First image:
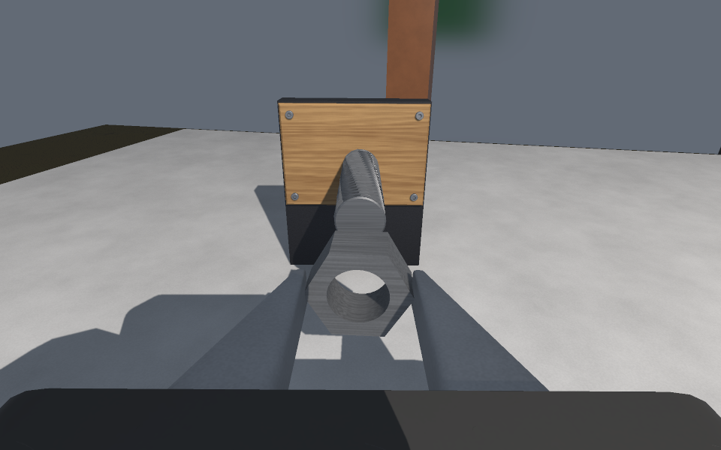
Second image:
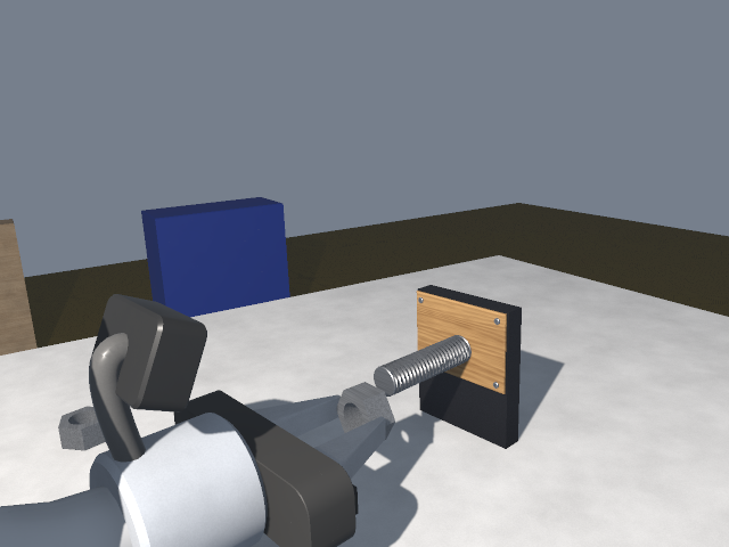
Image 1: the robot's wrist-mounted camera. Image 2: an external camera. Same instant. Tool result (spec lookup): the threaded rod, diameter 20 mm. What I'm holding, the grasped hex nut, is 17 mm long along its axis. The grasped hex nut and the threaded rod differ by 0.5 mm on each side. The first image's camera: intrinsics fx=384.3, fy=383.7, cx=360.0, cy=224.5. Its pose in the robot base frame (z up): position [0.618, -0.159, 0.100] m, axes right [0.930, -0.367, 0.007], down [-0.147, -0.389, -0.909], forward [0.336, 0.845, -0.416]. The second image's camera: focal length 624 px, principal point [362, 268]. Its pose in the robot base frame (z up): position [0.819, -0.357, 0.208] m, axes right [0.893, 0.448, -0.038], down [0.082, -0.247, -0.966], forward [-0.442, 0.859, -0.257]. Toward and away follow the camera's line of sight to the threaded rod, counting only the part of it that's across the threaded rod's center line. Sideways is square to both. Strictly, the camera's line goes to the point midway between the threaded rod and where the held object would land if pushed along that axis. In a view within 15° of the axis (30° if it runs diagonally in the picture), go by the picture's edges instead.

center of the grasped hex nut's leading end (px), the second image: [375, 410]
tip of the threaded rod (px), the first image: [360, 221]
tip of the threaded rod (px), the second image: [383, 381]
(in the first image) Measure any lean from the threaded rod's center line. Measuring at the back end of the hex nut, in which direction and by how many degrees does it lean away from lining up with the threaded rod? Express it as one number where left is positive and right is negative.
+3°
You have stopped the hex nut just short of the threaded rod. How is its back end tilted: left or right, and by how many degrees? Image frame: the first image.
Left, 3°
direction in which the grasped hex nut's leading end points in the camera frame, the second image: [0.78, -0.19, 0.59]
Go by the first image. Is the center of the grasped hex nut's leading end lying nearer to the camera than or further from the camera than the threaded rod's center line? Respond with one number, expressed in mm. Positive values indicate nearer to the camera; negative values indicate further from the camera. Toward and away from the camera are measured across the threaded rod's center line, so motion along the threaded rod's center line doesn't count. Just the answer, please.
-16
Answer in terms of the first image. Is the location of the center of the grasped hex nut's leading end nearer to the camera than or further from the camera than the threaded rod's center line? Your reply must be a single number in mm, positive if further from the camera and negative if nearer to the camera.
16
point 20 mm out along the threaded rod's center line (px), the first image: [360, 246]
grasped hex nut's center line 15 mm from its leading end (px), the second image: [356, 418]
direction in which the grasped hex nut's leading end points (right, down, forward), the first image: [0.06, -0.42, 0.91]
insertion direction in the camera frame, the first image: [0.00, -0.42, 0.91]
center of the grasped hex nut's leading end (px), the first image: [361, 270]
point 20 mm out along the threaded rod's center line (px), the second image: [359, 392]
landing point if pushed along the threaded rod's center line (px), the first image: [361, 259]
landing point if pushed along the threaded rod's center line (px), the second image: [384, 406]
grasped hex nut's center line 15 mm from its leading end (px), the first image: [358, 293]
